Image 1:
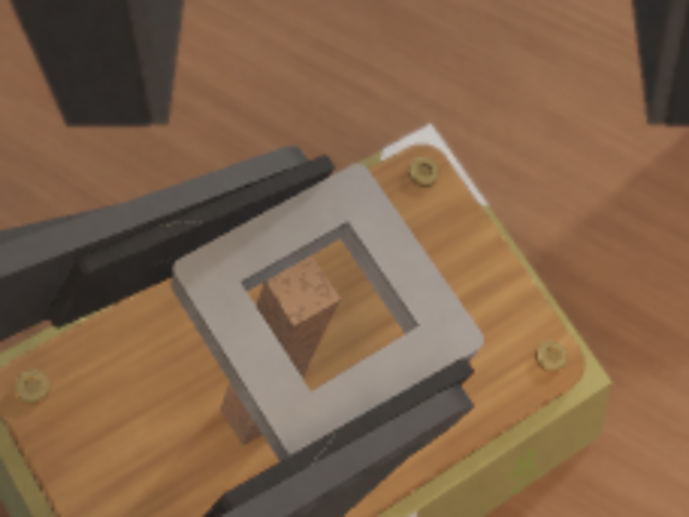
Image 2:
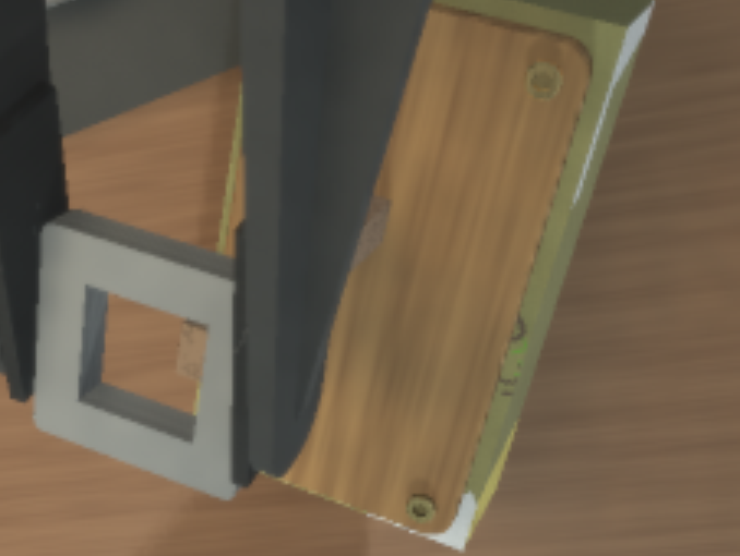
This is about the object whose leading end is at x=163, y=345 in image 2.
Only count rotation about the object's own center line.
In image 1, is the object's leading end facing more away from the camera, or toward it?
Away
